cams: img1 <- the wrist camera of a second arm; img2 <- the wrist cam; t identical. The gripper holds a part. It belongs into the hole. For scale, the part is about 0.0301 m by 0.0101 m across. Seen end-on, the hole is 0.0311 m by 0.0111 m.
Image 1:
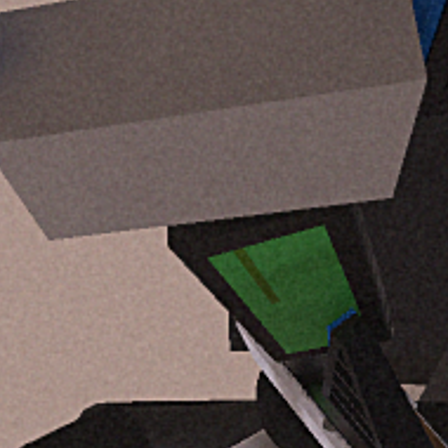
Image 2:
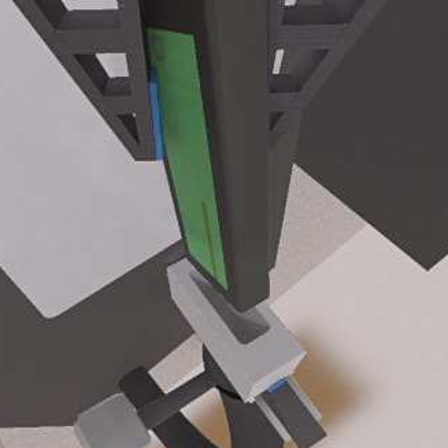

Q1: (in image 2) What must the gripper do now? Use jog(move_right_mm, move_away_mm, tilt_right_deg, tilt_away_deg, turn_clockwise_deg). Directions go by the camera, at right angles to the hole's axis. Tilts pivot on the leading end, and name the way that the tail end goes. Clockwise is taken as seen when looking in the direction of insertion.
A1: jog(1.7, -2.1, 10, -12, -1)

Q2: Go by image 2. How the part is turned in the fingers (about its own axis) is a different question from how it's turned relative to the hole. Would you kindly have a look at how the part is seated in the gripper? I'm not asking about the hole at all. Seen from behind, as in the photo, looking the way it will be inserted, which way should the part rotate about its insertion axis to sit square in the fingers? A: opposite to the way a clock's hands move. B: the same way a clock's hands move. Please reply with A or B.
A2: B

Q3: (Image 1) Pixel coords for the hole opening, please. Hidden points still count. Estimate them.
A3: (228, 160)

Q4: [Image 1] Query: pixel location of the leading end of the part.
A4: (251, 199)

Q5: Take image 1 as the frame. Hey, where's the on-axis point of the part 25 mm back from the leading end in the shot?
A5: (291, 268)

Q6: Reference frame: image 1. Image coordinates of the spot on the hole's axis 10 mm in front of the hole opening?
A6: (234, 202)

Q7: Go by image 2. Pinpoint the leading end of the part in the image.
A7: (224, 275)

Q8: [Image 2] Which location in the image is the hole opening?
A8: (228, 299)

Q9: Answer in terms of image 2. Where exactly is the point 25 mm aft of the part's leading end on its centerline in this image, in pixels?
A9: (213, 196)

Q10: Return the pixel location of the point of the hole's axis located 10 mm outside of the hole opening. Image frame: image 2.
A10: (230, 281)

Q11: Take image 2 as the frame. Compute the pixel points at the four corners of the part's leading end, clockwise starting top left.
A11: (184, 257), (212, 243), (271, 296), (240, 314)

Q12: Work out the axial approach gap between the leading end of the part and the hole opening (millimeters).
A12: 9.8

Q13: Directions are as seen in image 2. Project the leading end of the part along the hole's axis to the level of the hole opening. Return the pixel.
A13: (223, 293)

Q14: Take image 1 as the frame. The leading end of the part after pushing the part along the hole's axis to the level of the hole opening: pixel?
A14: (247, 157)
